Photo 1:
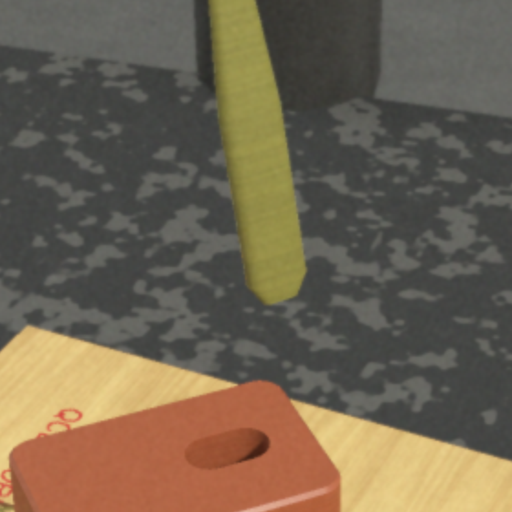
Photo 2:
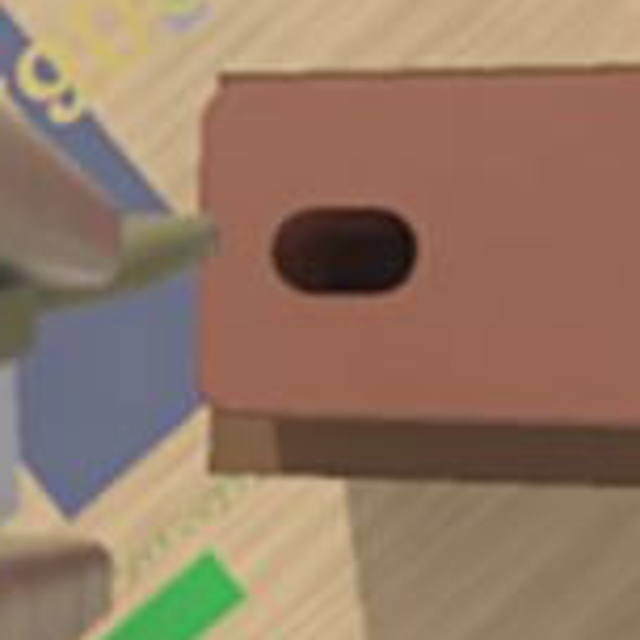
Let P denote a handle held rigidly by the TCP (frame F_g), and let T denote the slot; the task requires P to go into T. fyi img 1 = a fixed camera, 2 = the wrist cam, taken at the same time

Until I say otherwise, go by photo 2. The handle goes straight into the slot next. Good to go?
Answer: No. Tilt the handle's tail end 4° left and 9° up in the image, pivoting on its leading end. Twist it 2° clockwise, as seen from its tail end. Move the handle 11 mm right. Then guide it straight in.
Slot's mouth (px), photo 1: [227, 448]
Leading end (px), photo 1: [279, 297]
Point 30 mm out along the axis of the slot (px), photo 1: [222, 311]
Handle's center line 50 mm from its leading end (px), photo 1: [236, 30]
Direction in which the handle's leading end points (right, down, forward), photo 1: [0.09, 0.88, 0.46]
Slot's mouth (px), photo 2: [344, 251]
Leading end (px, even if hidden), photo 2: [170, 237]
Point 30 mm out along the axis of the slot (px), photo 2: [286, 224]
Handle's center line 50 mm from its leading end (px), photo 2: [38, 283]
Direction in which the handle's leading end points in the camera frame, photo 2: [0.19, -0.16, 0.97]
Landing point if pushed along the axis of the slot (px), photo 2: [241, 261]
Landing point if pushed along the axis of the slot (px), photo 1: [281, 429]
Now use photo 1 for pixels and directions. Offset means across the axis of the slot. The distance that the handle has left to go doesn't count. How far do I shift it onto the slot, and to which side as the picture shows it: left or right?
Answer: 10 mm to the left
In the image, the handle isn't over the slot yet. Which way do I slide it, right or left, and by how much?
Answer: Left, 10 mm
